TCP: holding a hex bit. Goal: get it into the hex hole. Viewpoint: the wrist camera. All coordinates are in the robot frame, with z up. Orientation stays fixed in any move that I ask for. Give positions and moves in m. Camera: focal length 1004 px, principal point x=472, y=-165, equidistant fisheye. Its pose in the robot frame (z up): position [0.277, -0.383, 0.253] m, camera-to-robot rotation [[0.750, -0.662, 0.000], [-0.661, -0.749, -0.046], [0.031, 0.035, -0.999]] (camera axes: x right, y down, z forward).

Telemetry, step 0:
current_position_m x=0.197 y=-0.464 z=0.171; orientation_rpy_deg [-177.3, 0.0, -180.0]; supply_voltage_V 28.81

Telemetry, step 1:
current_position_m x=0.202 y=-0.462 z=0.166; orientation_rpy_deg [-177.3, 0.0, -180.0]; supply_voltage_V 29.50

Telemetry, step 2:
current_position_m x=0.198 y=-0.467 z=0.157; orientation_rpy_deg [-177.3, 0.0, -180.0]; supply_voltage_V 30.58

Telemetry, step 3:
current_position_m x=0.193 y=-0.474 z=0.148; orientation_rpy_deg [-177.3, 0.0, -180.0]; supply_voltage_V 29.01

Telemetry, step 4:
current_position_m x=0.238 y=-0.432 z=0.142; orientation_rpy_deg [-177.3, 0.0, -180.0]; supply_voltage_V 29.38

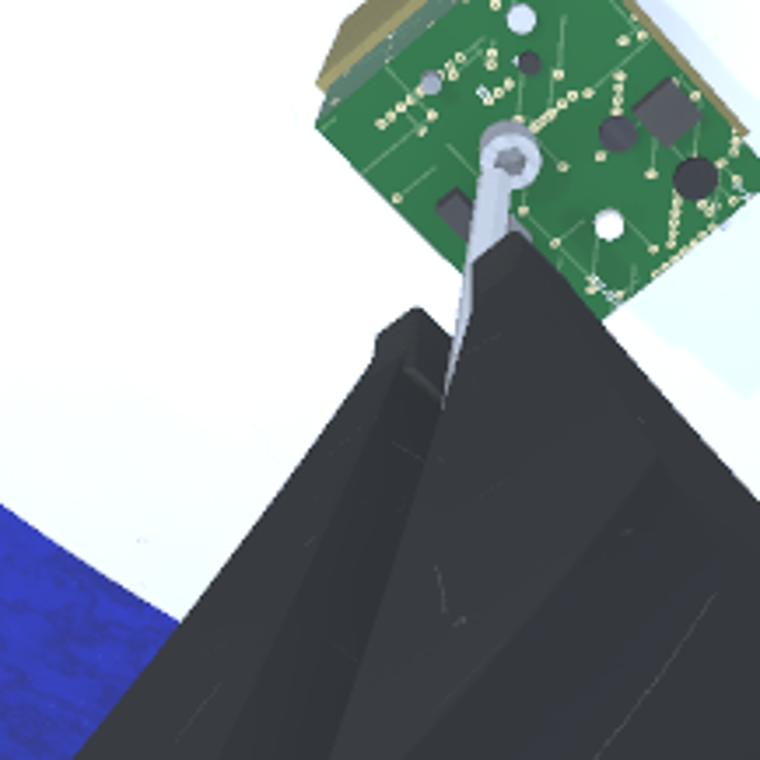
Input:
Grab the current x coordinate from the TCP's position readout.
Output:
0.238
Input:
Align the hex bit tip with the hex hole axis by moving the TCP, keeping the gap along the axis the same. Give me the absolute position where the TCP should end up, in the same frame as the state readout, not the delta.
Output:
x=0.239 y=-0.435 z=0.142
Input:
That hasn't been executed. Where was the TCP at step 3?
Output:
x=0.193 y=-0.474 z=0.148
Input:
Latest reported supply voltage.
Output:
29.38 V
